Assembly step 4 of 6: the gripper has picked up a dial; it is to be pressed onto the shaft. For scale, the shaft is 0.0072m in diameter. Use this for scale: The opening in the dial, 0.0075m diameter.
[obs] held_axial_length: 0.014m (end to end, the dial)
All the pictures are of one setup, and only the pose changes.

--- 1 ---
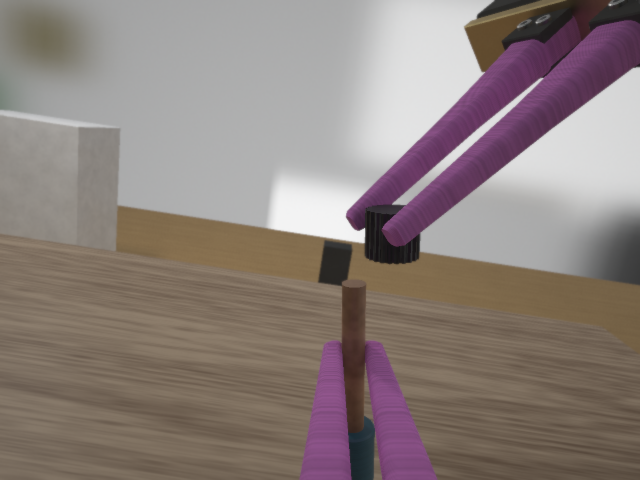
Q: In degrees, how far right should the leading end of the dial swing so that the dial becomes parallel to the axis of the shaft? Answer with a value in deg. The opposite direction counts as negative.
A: 0
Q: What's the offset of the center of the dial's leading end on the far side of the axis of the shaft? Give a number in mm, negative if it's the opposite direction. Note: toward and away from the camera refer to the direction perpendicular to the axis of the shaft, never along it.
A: 6.6

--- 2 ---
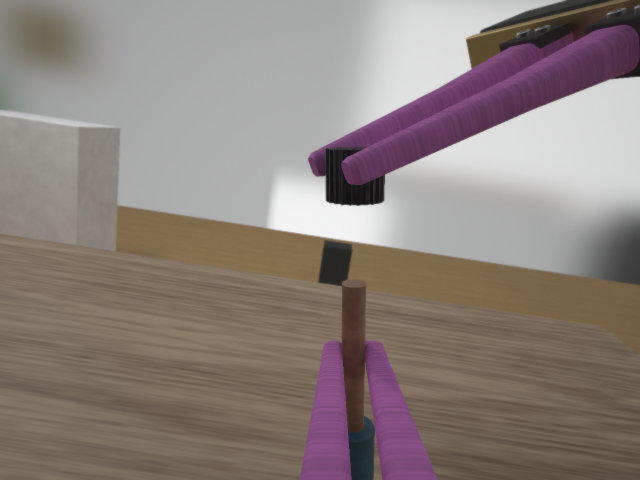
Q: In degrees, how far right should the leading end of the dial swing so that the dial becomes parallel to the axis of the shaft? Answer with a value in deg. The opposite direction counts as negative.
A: 0
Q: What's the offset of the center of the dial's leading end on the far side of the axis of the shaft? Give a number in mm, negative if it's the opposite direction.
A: 0.0

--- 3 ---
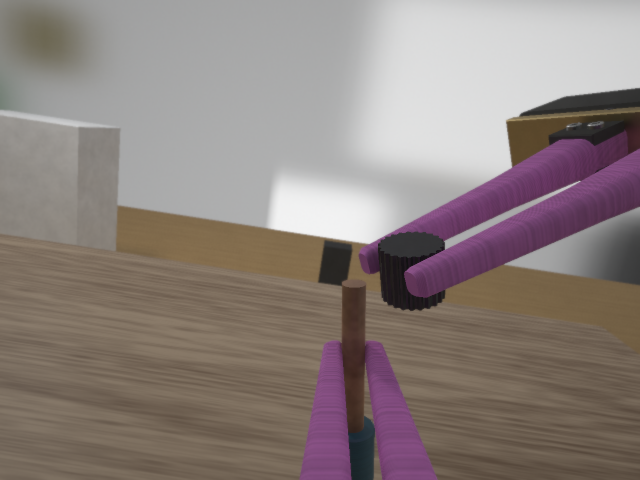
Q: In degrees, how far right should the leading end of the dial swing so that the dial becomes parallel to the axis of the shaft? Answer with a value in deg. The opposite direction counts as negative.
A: -5
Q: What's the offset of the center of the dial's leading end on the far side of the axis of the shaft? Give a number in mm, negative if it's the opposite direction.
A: -12.6

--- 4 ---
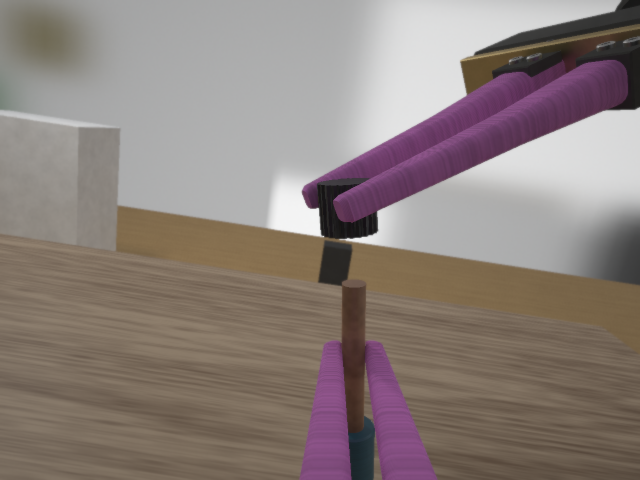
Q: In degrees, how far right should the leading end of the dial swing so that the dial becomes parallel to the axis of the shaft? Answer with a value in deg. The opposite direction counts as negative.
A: -4
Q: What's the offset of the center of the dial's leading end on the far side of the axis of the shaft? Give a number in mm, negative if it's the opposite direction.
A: -0.7

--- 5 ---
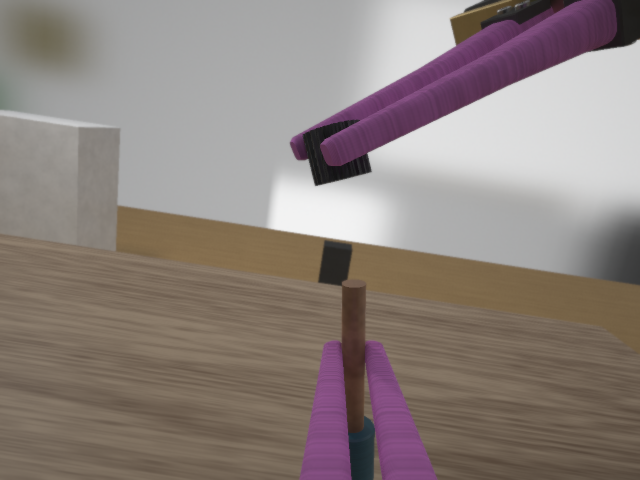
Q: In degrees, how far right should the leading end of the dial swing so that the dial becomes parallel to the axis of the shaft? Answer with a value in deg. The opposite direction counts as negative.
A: -14
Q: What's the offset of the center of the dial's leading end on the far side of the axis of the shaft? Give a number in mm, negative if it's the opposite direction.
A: 1.2

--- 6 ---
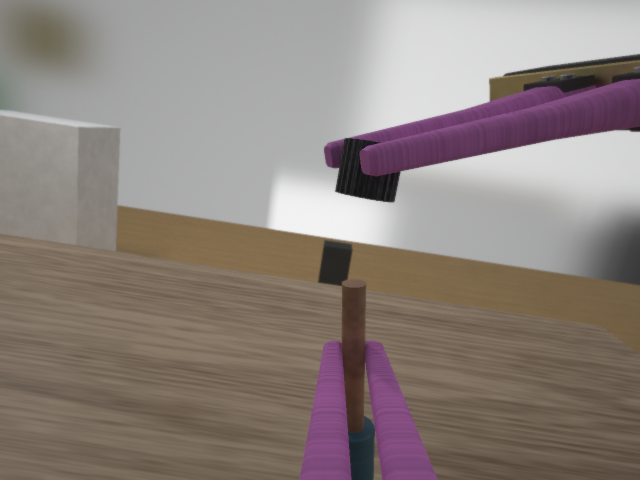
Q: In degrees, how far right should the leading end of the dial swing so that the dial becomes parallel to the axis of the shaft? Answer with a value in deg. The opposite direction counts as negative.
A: 10
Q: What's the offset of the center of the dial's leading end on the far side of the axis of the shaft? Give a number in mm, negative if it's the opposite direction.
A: -3.1

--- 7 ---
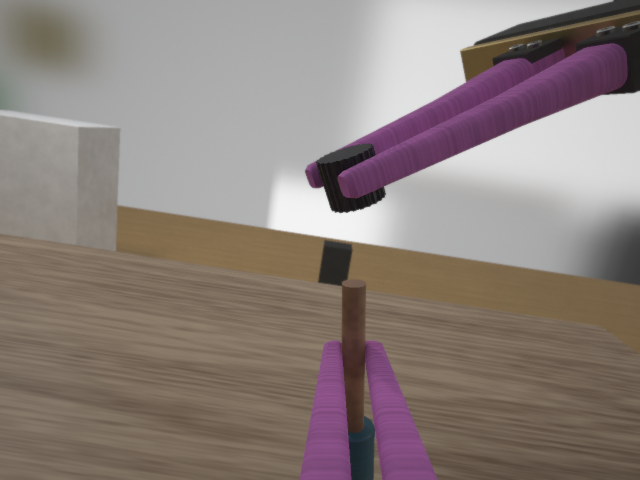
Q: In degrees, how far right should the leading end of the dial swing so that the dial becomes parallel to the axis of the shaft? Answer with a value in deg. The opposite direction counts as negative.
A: -16
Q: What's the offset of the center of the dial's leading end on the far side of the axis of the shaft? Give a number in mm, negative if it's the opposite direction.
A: 2.9

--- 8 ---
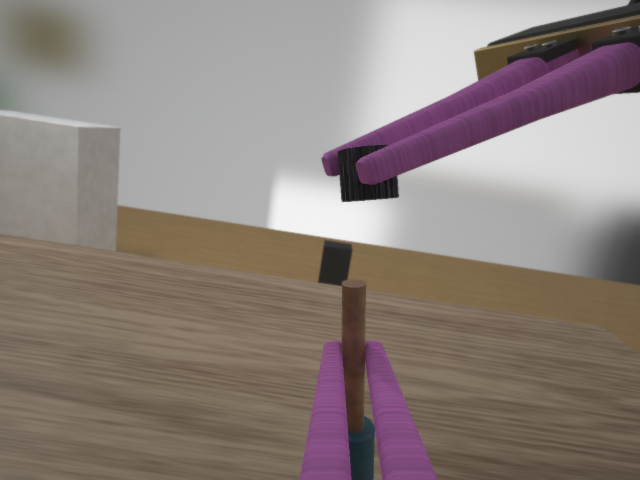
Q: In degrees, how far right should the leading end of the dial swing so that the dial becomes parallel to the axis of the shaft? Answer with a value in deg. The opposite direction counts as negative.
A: -5
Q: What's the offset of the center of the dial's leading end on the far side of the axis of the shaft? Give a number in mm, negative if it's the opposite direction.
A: 3.1
